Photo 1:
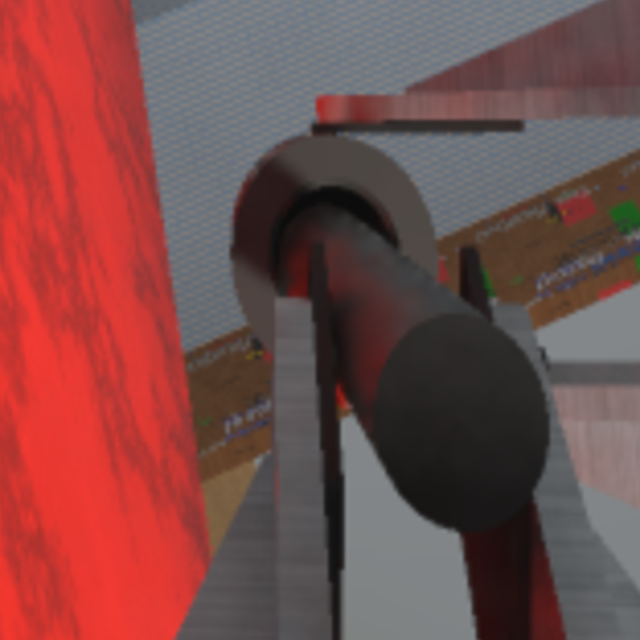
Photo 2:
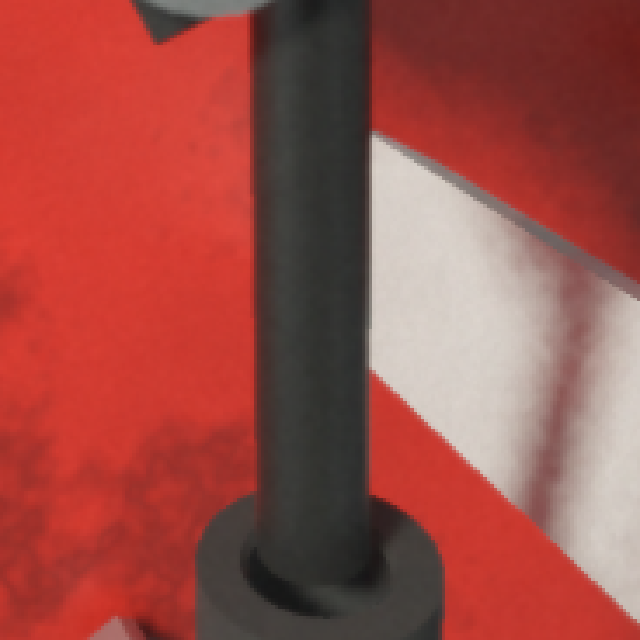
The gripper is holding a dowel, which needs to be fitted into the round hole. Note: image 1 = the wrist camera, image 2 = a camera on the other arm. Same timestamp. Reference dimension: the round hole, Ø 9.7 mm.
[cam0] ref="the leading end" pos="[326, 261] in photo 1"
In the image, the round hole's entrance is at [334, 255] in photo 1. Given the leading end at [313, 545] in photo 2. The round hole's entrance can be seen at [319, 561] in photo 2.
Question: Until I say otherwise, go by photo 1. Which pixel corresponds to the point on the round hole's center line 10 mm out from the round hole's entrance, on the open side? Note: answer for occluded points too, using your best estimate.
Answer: [341, 264]

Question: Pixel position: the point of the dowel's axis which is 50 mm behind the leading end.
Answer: [403, 351]

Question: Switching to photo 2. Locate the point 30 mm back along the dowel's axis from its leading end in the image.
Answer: [311, 137]

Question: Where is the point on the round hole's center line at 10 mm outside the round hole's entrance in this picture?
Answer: [321, 426]

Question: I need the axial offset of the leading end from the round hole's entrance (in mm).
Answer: 0.7 mm

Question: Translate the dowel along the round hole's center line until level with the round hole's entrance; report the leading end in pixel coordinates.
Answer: [313, 553]

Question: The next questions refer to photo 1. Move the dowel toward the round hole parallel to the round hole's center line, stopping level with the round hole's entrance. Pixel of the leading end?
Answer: [325, 260]

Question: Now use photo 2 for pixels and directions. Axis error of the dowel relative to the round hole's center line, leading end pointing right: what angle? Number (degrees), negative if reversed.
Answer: 1.1

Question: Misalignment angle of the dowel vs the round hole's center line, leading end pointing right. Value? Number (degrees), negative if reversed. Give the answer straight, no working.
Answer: 1.1

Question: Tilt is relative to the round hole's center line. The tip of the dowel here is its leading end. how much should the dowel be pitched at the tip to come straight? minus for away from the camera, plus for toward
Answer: +2.1°

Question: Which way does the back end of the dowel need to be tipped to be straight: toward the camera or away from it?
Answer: The back end needs to be tipped away from the camera.

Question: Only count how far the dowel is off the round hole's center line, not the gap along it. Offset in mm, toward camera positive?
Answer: -0.7 mm

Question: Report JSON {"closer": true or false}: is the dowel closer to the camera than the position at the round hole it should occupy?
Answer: {"closer": false}

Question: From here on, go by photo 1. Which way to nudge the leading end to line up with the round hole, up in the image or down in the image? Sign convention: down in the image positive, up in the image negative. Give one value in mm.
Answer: -0.4
